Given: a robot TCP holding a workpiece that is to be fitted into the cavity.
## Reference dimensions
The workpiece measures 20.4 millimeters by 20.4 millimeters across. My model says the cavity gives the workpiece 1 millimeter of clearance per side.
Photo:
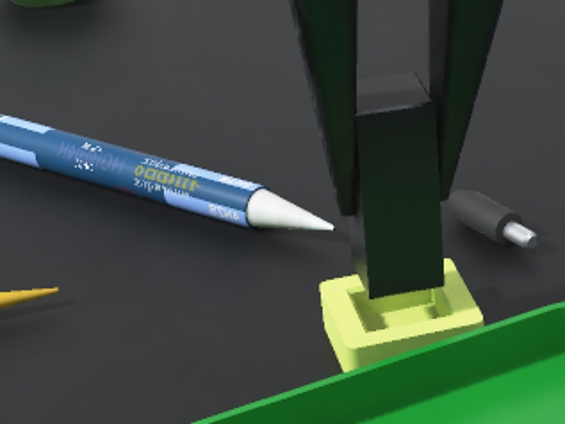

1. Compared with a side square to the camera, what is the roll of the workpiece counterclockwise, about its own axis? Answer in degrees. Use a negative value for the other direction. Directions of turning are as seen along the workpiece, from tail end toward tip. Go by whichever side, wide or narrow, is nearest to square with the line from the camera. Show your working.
Across its tip, its midline runs from [363, 282] to [432, 270]
Square to the camera, that would run from [362, 278] to [433, 273]
So it's rolled about 12° counterclockwise
Final answer: 12

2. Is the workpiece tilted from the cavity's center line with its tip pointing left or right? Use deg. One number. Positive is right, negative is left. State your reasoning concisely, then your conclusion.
Tip at [398, 276]
50 mm back along its center line: [387, 106]
If it were straight, that would be at [380, 107]
The difference has a component of 6.3 px right
At about 3.95 px/mm, that's 6.3 / 3.95 = 1.6 mm
Its tail end leans asin(1.6 / 50) = 2° that way, so its tip points left
Final answer: -2

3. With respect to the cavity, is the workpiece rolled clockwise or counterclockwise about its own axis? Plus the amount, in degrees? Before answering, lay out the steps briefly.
Across its tip, its midline runs from [363, 282] to [432, 270]
Matched to the cavity, that would run from [363, 282] to [432, 270]
So it's rolled about 0°
Final answer: 0°
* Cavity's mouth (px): [400, 301]
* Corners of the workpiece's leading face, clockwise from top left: [355, 265], [424, 254], [441, 287], [371, 299]
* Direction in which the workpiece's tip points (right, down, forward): [-0.01, 0.88, 0.48]
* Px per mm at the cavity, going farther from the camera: 1.9
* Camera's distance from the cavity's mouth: 56.7 cm
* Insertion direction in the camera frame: [0.02, 0.87, 0.49]

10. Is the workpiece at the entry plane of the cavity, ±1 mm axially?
No
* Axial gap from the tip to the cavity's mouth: 8.5 mm
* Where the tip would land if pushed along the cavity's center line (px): [400, 303]
